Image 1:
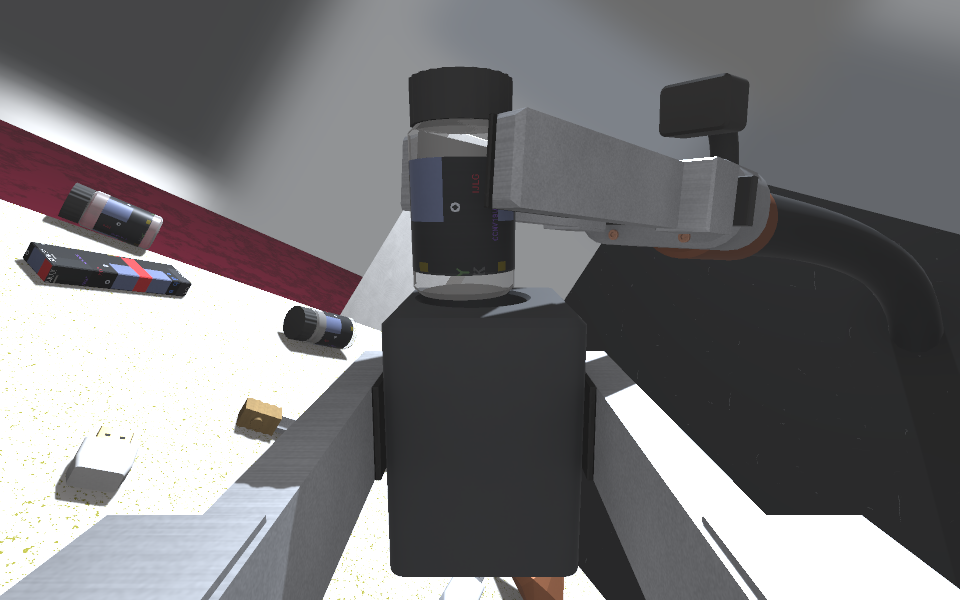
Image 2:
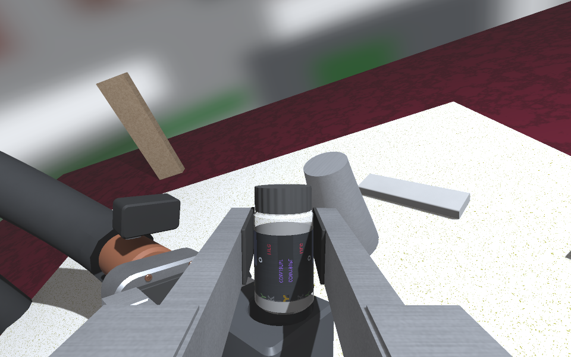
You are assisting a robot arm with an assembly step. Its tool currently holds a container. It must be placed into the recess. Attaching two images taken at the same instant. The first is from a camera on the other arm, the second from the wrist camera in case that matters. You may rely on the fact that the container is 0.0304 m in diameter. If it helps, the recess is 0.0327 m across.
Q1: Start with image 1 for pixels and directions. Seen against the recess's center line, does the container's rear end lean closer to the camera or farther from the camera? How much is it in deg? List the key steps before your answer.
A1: If it were straight, the container would be seen about 81° from end-on
It's seen about 79° from end-on
Its rear end leans 81 - 79 = 2° closer to the camera, so its leading end points farther from the camera
So: Closer, 2 degrees
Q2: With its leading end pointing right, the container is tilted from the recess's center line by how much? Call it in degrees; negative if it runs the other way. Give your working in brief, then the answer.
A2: Leading end at (464, 291)
50 mm back along its center line: (461, 117)
If it were straight, that would be at (463, 118)
The difference has a component of 2.0 px left
At about 3.53 px/mm, that's 2.0 / 3.53 = 0.6 mm
Its rear end leans asin(0.6 / 50) = 1° that way, so its leading end points right
So: 1
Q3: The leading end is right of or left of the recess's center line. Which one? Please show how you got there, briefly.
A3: Leading end at (464, 291), recess at (473, 296)
Gap along the axis ≈ 1.5 mm
Pushed straight in, it lands at (464, 296)
Its miss has a component of 8.3 px left
Scale that way ≈ 3.3 px/mm
Offset = 8.3 / 3.3 = 2.5 mm
So: Left
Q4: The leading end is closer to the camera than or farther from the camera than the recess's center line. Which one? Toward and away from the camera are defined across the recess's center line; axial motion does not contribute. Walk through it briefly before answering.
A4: Image 1: leading end at (464, 291), recess at (473, 296)
Image 2: leading end at (284, 300), recess at (279, 305)
Let g be the gap along the axis, d the offset away from image 1's camera, and s the offset to the right in image 1
s ≈ -2.5 mm
In image 1 it looks 1.7 mm out along the axis: 0.99 g + 0.17 d = 1.7
In image 2 it looks 2.4 mm across the axis (right is positive): 0.76 d - 0.65 s = 2.4
Solving: g = 1.5 mm, d = 1.0 mm
So: Farther
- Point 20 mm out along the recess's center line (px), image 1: (472, 229)
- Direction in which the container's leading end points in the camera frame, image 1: [0.01, 0.98, 0.20]
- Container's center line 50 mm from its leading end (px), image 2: (283, 204)
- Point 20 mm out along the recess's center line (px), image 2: (280, 266)
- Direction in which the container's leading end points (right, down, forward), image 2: [0.01, 1.00, 0.04]
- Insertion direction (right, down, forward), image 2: [-0.01, 1.00, 0.07]
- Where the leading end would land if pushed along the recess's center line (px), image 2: (284, 303)
